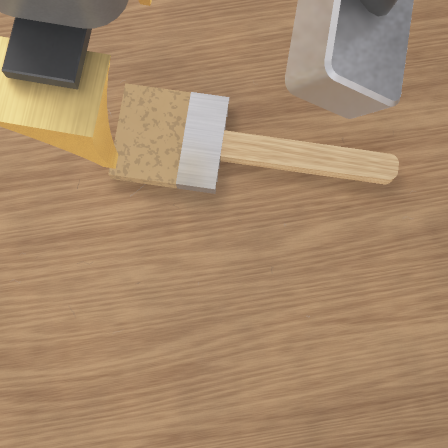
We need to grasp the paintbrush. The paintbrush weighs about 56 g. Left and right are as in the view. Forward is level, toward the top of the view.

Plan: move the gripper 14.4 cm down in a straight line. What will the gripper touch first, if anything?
The paintbrush
